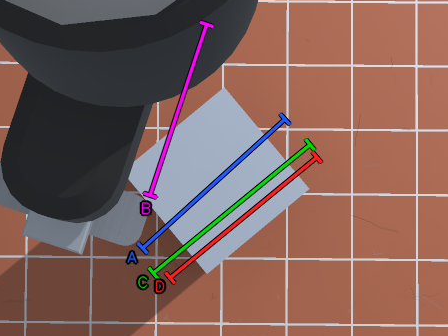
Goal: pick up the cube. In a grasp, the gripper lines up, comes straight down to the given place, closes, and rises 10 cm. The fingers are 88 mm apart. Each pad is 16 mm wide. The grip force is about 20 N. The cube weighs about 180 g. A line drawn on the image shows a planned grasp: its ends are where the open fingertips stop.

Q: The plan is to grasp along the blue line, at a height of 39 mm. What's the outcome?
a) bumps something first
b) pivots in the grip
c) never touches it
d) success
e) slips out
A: d
